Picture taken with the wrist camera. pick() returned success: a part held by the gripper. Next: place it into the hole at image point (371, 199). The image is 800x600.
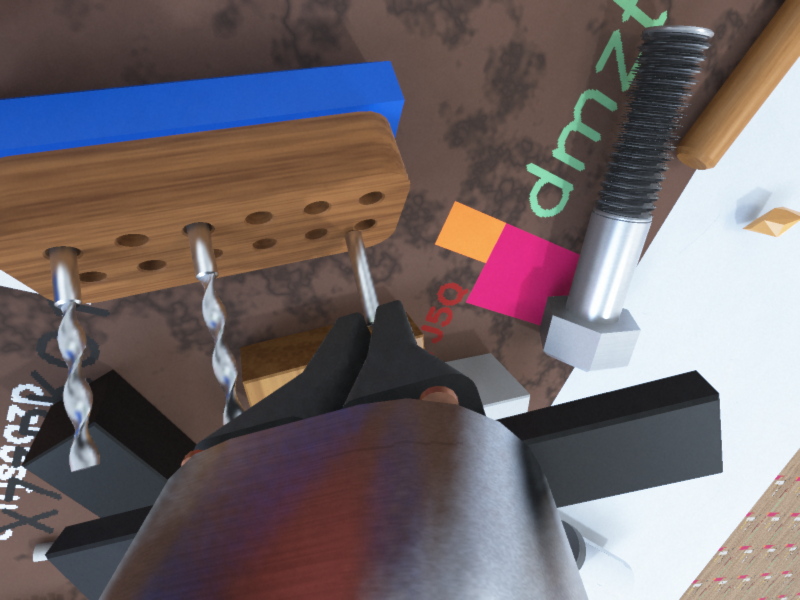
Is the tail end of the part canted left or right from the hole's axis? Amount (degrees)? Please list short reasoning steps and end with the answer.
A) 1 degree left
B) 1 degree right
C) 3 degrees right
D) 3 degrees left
Leading end at (352, 233)
20 mm back along its center line: (369, 303)
If it were straight, that would be at (373, 302)
The difference has a component of 3.6 px left
At about 3.93 px/mm, that's 3.6 / 3.93 = 0.9 mm
Its tail end leans asin(0.9 / 20) = 3° that way, so its leading end points right
=> D
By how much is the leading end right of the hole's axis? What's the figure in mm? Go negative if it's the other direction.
-7.0
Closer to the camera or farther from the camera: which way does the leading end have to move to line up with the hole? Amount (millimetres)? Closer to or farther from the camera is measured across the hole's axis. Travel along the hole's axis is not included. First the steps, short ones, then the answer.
Leading end at (352, 233), hole at (371, 199)
Gap along the axis ≈ 1.1 mm
Pushed straight in, it lands at (351, 229)
Its miss has a component of 22.8 px farther from the camera
Scale that way ≈ 1.82 px/mm
Offset = 22.8 / 1.82 = 12.5 mm
=> Closer, 12.5 mm
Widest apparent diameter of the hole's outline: 25 px
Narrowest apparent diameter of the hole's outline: 12 px
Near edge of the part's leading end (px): (351, 230)
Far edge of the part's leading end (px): (353, 235)
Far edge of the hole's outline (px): (372, 205)
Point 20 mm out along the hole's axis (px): (395, 274)
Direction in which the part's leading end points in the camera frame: [-0.24, -0.93, 0.28]
